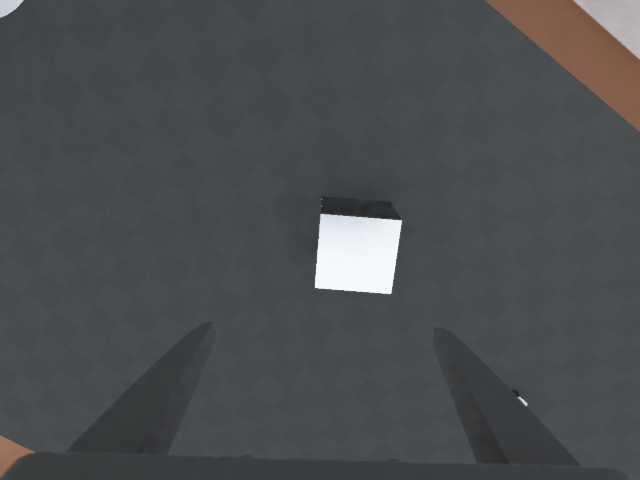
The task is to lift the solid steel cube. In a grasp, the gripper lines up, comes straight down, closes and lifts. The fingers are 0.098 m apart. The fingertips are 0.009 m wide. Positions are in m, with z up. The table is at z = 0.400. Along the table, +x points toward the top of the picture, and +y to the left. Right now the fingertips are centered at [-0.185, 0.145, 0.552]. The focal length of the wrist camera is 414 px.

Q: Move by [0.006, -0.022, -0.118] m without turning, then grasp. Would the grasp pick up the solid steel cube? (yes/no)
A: yes
